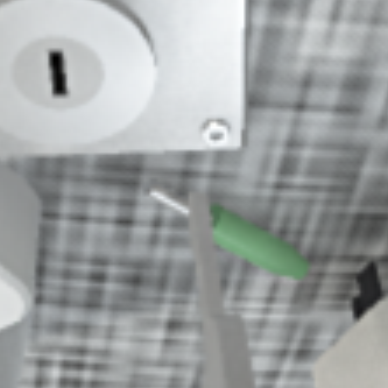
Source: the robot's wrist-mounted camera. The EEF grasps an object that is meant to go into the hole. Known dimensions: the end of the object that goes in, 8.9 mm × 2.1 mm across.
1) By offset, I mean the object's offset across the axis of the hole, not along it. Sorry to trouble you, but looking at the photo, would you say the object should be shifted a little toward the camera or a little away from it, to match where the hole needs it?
toward

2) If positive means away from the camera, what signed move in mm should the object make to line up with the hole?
-7 mm

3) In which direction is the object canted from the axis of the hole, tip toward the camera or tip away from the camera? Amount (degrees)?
Away, 2°

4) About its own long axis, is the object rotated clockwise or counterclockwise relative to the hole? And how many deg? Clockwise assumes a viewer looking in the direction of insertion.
Clockwise, 3°

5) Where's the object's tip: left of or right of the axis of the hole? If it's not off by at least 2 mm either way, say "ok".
Right

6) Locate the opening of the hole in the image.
(58, 73)

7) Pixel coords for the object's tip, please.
(196, 200)

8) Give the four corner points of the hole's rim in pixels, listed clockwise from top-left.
(47, 51), (63, 50), (68, 95), (53, 96)

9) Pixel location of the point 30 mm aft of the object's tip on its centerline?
(218, 359)

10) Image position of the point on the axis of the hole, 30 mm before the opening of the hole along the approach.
(45, 207)

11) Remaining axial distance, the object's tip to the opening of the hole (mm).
22 mm

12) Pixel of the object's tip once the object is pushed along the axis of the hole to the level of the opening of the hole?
(189, 107)
